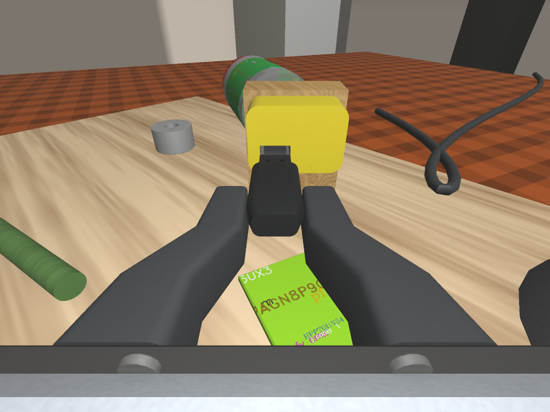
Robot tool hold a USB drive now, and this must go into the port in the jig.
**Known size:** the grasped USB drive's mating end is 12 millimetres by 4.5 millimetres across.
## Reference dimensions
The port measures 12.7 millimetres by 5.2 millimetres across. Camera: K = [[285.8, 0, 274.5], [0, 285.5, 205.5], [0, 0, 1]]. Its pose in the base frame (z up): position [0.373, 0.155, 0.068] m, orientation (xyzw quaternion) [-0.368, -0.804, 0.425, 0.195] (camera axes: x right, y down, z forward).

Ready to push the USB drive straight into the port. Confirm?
Yes. It's lined up and straight, so push it straight in.
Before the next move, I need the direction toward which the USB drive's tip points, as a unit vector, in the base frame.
[-0.76, -0.65, 0.00]
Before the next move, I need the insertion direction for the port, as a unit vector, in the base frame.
[-0.76, -0.65, 0.00]
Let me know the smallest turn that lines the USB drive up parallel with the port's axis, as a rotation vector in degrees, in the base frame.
[0, 0, 0]
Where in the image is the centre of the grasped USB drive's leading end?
(275, 159)
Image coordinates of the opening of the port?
(275, 151)
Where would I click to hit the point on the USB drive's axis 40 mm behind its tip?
(274, 220)
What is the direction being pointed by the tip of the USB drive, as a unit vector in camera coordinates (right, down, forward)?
[0.00, -0.56, 0.83]
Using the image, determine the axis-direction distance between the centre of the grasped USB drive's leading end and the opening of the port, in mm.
7.6 mm
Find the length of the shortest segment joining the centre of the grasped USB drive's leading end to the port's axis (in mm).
0.1 mm
